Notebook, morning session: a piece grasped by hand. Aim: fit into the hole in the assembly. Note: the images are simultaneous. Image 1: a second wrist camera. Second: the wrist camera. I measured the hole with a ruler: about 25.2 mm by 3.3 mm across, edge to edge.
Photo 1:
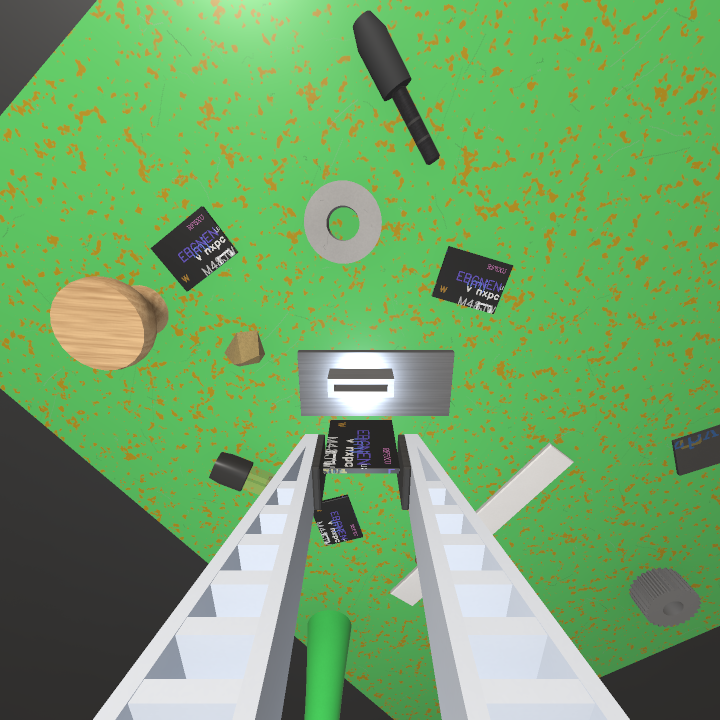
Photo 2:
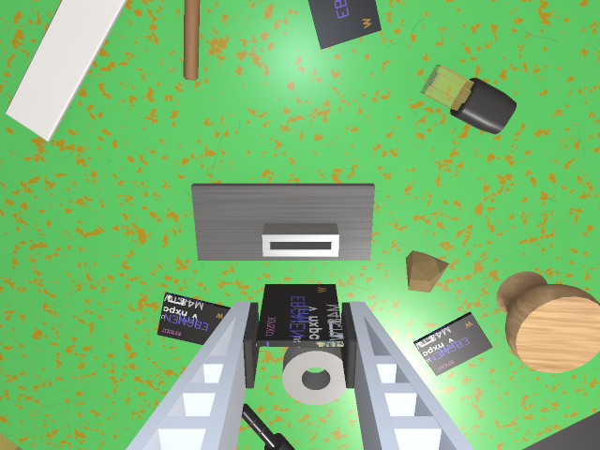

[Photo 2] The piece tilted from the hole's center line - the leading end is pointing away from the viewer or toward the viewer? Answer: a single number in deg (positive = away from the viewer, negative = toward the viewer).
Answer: 0
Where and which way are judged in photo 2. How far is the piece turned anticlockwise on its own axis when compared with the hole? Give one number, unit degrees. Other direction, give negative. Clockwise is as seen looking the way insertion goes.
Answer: 0
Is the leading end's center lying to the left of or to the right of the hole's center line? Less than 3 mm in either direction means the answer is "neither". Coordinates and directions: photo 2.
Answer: neither
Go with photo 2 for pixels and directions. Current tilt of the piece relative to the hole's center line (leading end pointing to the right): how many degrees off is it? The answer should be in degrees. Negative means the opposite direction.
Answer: 0
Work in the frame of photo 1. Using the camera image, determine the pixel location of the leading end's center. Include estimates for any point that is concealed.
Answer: (361, 421)
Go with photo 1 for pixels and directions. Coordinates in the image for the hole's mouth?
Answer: (360, 388)
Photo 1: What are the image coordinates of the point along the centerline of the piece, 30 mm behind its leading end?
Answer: (361, 467)
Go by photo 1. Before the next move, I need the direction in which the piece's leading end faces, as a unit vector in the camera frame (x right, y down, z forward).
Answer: [0.00, -0.34, 0.94]
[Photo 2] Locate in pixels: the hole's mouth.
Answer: (300, 245)
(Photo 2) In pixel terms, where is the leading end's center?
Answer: (300, 286)
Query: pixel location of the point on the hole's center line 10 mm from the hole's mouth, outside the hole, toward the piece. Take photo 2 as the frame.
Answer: (300, 256)
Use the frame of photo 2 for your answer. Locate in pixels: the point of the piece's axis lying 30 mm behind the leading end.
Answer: (299, 339)
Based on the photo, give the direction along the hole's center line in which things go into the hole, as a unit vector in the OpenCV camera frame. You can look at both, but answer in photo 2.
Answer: [0.00, -0.36, 0.93]
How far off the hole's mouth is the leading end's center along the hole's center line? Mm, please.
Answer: 33.8 mm
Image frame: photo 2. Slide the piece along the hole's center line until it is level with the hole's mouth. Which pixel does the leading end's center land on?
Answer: (300, 246)
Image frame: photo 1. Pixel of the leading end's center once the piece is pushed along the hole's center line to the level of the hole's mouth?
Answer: (361, 387)
